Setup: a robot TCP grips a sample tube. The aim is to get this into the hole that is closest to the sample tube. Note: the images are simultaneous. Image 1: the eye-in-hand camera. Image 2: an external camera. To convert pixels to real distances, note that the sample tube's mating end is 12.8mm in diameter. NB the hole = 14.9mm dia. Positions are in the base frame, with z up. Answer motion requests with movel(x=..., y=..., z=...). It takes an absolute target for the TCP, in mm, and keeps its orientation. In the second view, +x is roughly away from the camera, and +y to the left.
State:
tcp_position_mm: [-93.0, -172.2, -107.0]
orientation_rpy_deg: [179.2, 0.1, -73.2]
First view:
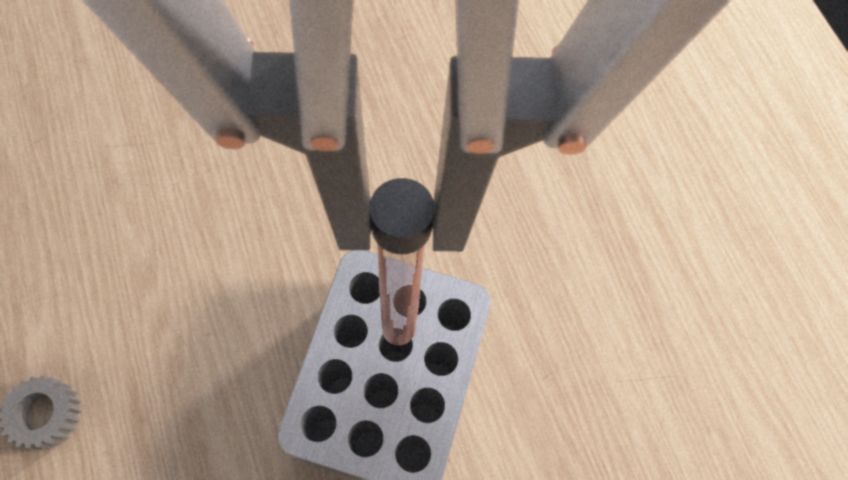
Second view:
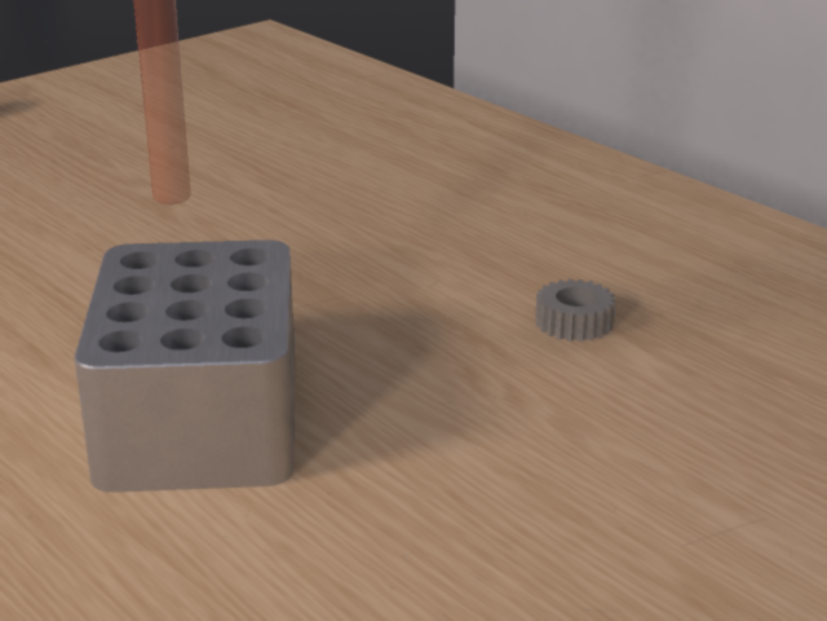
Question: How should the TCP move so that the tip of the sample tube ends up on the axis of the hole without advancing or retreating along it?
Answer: movel(x=-95.6, y=-174.3, z=-107.0)
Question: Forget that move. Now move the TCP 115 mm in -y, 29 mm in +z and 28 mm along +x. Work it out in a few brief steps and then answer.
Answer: Now at [-93.0, -172.2, -107.0]
Move by [28.0, -115.0, 29.0]
x: -93.0 + 28.0 = -65.0
y: -172.2 - 115.0 = -287.2
z: -107.0 + 29.0 = -78.0
So: movel(x=-65.0, y=-287.2, z=-78.0)
